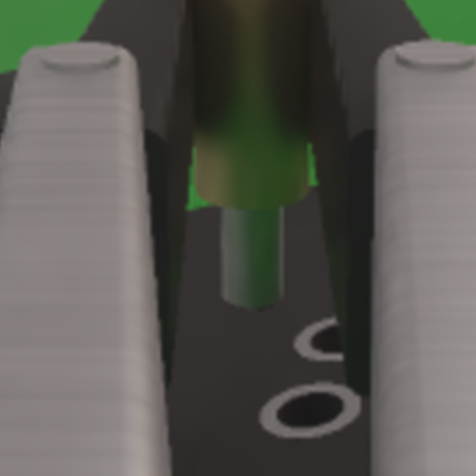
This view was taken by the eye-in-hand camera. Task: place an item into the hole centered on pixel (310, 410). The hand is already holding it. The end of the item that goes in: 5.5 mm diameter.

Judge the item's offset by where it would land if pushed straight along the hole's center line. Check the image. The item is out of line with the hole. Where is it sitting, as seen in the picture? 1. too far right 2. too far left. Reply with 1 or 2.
2
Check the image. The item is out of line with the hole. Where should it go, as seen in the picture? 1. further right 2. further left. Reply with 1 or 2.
1
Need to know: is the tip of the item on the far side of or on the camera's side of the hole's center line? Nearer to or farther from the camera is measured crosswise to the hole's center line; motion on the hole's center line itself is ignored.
far side
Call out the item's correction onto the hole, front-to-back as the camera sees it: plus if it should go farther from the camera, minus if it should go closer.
-3.6 mm
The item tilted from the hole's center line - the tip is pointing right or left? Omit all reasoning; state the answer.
left
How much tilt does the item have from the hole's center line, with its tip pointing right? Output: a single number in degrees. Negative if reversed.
-10.3
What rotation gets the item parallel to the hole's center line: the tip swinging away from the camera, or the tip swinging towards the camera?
towards
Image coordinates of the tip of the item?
[252, 302]
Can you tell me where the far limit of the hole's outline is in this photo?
[306, 393]
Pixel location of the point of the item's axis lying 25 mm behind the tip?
[251, 35]
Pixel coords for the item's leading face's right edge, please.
[273, 301]
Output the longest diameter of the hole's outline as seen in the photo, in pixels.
70 px
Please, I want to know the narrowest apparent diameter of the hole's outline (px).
35 px
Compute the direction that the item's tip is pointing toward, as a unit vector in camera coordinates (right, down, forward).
[0.01, 0.97, 0.24]
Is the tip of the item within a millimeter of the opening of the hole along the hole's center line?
no
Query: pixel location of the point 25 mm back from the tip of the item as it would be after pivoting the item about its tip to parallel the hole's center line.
[199, 37]
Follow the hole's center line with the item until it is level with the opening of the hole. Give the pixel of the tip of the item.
[271, 397]
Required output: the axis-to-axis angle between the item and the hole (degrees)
10.6 degrees
